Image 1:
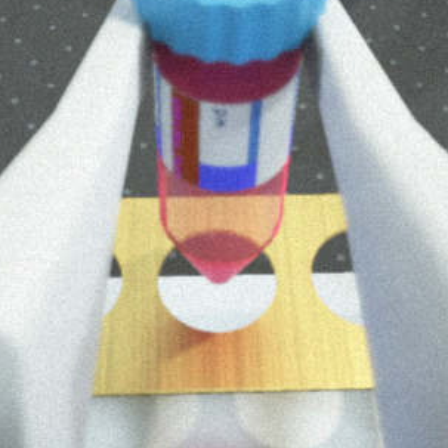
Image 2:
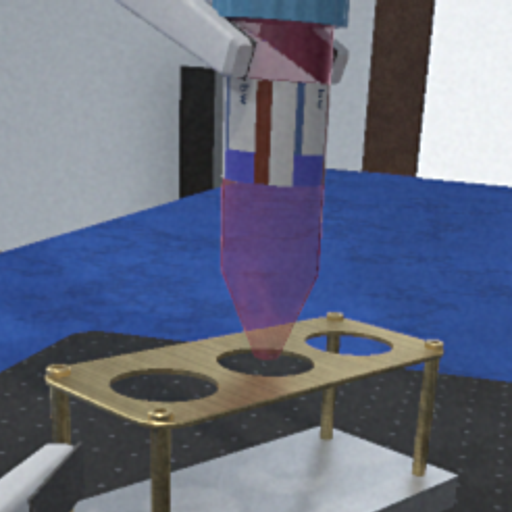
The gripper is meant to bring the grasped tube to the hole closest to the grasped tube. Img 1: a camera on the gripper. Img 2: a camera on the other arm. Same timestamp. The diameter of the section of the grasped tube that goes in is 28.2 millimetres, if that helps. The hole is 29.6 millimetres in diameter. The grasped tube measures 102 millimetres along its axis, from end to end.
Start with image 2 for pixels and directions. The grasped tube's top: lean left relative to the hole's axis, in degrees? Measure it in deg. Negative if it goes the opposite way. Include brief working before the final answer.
Lower end at [266, 356]
50 mm back along its center line: [273, 181]
If it were straight, that would be at [274, 181]
The difference has a component of 0.9 px left
At about 3.63 px/mm, that's 0.9 / 3.63 = 0.2 mm
Its top leans asin(0.2 / 50) = 0° that way
Answer: 0
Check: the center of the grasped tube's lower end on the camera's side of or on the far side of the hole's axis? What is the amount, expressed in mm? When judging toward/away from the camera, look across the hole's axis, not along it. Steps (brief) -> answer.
Image 2: lower end at [266, 356], hole at [265, 361]
Image 1: lower end at [218, 272], hole at [217, 277]
Let g be the gap along the axis, d the offset away from image 2's camera, and s the offset to the right in image 2
s ≈ 0.1 mm
In image 2 it looks 1.5 mm out along the axis: 0.96 g + 0.28 d = 1.5
In image 1 it looks 1.3 mm out along the axis: 0.54 g - 0.63 d + 0.56 s = 1.3
Solving: g = 1.7 mm, d = -0.5 mm
Answer: Camera's side, 0.5 mm
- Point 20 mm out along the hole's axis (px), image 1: [218, 229]
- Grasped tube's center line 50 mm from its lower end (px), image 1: [223, 139]
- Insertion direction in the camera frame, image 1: [-0.01, 0.73, 0.68]
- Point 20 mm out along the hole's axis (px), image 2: [268, 295]
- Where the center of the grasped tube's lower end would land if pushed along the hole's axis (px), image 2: [266, 362]
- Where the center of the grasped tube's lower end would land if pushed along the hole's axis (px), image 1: [218, 276]
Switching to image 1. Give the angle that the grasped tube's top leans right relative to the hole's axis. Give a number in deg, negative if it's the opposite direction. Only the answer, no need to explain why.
0
